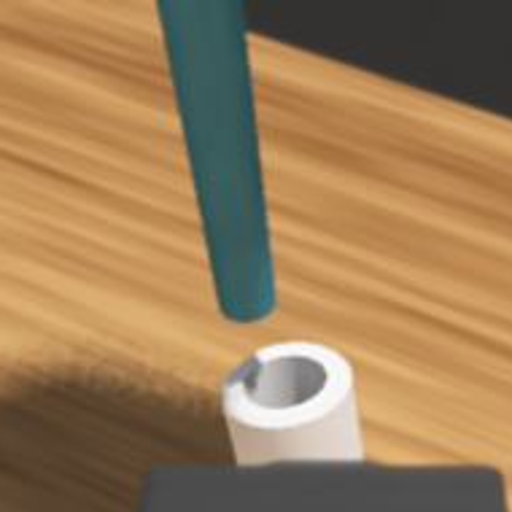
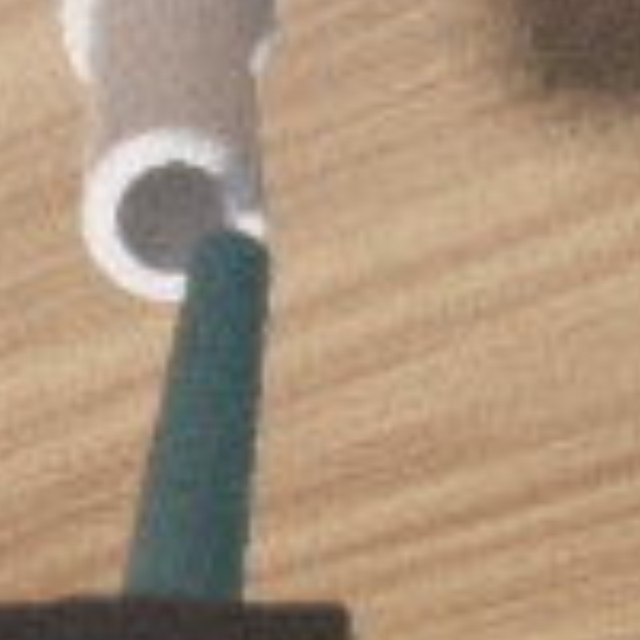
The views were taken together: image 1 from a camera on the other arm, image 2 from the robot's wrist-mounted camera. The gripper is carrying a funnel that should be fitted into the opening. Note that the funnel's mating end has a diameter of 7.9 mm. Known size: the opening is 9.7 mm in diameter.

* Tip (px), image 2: (230, 265)
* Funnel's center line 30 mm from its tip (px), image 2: (193, 514)
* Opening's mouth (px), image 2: (175, 219)
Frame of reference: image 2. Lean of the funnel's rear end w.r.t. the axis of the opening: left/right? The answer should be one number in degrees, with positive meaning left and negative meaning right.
7
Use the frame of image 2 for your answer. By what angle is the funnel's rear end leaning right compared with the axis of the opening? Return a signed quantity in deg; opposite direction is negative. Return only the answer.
-7
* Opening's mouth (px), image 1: (285, 381)
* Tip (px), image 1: (247, 302)
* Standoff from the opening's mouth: 8.2 mm
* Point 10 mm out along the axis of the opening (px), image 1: (269, 301)
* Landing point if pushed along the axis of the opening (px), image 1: (261, 368)
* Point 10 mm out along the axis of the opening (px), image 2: (177, 289)
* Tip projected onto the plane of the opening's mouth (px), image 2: (226, 208)
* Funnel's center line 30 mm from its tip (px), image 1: (202, 20)
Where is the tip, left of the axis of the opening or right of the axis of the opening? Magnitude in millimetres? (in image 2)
Right, 4.0 mm
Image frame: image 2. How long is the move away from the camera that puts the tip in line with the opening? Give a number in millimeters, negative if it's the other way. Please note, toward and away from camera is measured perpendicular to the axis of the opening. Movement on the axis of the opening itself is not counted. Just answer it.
0.6
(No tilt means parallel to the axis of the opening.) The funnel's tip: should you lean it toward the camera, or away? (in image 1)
toward
